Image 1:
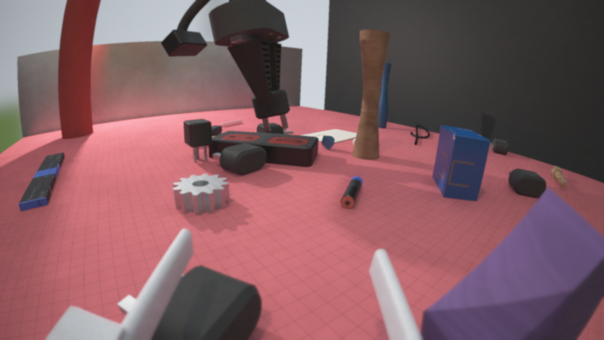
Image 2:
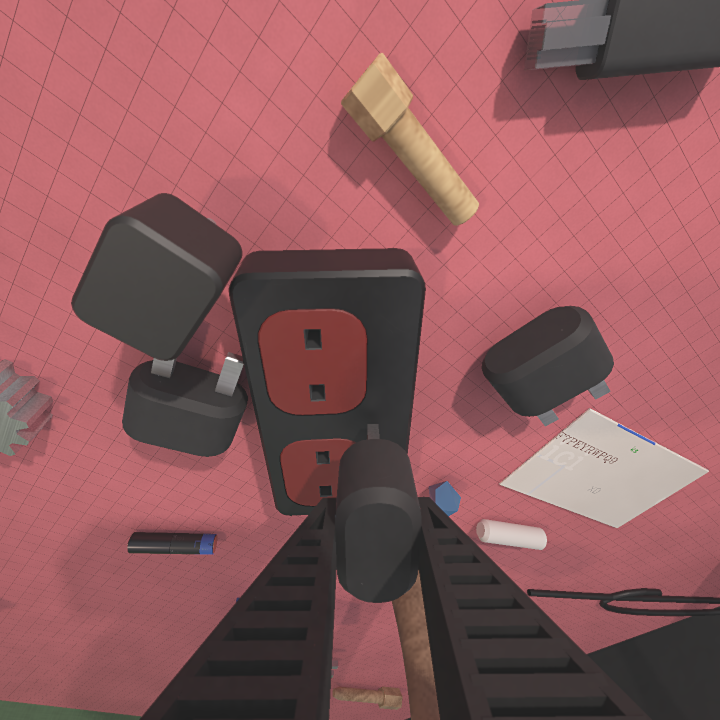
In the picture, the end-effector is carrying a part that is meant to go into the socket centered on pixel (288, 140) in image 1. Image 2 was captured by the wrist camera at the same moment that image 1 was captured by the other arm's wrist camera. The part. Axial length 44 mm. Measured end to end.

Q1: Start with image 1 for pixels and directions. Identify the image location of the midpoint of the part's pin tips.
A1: (276,130)

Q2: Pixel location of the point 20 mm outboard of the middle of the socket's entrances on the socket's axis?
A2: (289,122)

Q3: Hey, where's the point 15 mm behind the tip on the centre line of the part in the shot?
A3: (273,117)

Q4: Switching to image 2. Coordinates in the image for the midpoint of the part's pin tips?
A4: (372,456)

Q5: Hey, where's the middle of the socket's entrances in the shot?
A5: (324,475)

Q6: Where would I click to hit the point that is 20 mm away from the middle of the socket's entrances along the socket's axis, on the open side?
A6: (323,519)

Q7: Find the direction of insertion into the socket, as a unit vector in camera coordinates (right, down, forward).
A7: [-0.06, -0.57, 0.82]

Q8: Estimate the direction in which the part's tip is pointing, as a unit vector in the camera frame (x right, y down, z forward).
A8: [0.00, -0.36, 0.93]

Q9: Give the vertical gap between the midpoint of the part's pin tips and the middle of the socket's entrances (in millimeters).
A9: 7 mm

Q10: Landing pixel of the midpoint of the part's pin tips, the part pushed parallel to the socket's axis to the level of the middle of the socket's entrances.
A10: (370,441)

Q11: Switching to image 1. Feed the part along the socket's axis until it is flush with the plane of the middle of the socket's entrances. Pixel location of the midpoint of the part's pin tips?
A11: (276,136)

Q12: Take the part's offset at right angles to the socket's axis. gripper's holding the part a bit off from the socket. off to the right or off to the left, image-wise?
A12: to the left

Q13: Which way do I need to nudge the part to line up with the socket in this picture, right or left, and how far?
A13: Right, 14 mm

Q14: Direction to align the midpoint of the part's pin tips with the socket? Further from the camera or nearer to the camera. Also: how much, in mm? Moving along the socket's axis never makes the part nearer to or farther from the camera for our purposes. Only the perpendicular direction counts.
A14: Nearer, 23 mm

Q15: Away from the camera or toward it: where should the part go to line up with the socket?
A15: Toward it

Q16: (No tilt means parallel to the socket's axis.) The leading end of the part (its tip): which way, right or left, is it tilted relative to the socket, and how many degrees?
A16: Right, 14.4°

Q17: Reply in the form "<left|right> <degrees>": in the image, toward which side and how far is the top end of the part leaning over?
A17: left 14.4

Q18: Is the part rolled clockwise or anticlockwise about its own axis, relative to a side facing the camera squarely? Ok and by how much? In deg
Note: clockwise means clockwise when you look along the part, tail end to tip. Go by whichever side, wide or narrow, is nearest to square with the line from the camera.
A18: Clockwise, 18.1°

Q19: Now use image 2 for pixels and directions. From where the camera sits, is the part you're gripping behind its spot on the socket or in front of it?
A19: In front

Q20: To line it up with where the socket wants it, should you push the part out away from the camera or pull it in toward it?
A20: Push out
